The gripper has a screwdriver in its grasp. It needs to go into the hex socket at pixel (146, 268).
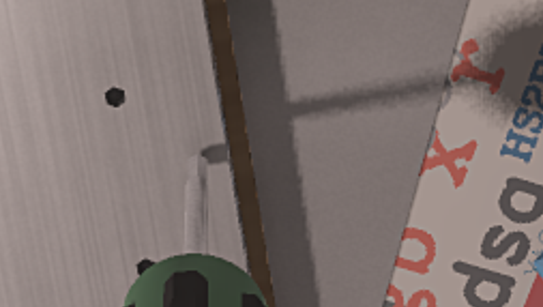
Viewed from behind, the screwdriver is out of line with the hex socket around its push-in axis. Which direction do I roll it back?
Counterclockwise
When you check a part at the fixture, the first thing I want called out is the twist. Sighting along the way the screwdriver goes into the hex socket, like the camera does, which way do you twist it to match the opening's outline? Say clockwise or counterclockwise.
counterclockwise
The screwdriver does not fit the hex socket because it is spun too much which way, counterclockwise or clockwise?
clockwise
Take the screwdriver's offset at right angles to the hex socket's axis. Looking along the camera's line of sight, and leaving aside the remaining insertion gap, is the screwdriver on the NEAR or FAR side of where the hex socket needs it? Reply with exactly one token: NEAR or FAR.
NEAR
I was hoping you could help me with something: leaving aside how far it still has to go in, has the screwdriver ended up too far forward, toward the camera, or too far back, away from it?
forward
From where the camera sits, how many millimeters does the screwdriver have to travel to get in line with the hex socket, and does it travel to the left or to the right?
7.5 mm, to the left
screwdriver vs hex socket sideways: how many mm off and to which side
7.5 mm, right
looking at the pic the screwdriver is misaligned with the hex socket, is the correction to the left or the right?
to the left
